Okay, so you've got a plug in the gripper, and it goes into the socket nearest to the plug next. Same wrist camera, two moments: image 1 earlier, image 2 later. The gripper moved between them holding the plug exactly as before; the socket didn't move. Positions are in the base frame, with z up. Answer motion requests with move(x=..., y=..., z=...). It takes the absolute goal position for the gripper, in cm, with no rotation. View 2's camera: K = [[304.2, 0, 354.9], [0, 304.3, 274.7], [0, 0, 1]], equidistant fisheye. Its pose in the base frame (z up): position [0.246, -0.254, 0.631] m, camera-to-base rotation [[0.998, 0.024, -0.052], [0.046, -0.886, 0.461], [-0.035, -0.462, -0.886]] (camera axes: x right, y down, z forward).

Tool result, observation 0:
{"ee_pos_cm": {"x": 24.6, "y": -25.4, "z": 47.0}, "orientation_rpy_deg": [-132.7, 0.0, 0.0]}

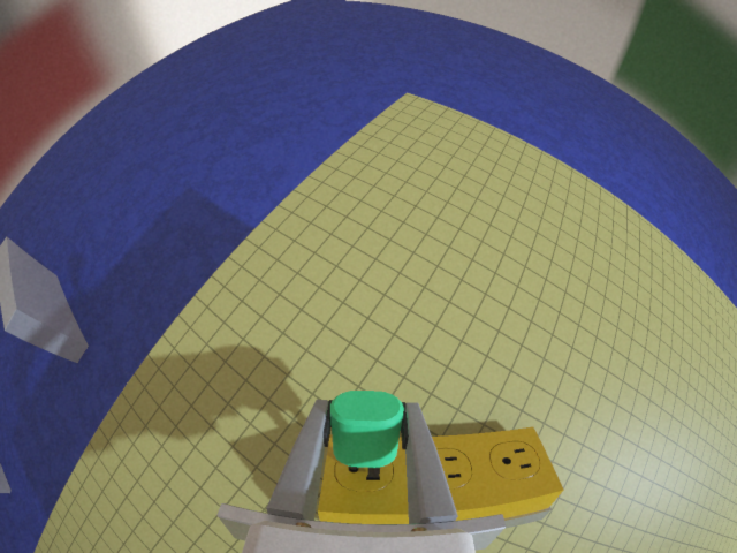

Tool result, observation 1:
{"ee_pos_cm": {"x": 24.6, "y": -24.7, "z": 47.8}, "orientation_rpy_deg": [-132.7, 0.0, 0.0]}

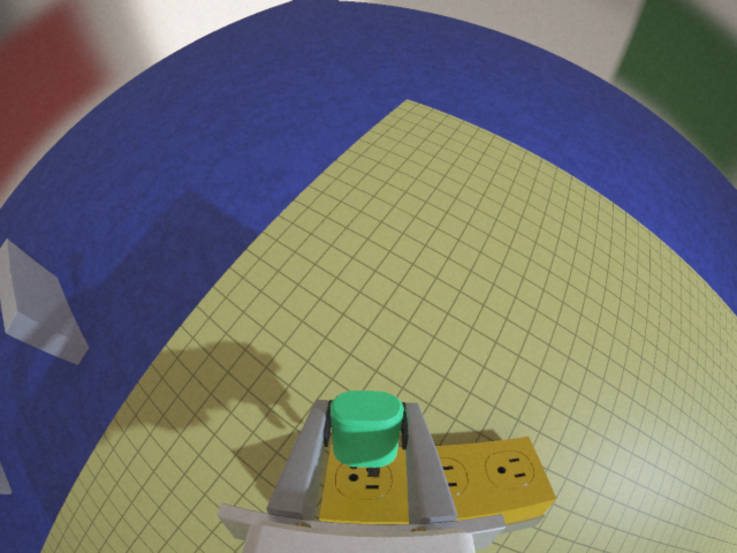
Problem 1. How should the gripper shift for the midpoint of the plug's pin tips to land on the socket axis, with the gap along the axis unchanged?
move(x=24.6, y=-24.7, z=47.8)

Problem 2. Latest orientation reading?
[-132.7, 0.0, 0.0]

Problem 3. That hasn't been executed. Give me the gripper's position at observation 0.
{"x": 24.6, "y": -25.4, "z": 47.0}
